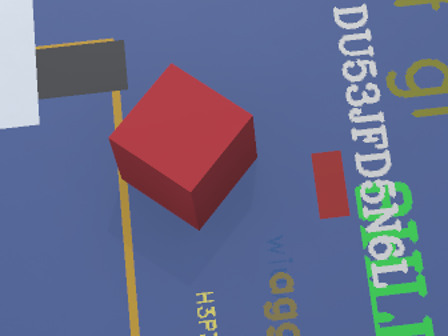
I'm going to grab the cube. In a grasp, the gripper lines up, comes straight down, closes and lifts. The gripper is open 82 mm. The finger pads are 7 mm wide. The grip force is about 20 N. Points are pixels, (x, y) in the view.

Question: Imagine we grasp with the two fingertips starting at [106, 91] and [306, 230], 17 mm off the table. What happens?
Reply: It's held firmly, and lifts cleanly.
